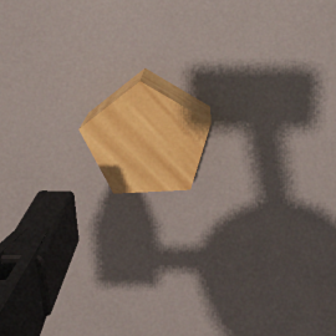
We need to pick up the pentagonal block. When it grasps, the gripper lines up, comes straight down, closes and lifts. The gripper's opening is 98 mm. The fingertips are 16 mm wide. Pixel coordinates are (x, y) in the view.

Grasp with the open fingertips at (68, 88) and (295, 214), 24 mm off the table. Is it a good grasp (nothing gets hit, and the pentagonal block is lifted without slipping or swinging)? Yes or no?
No
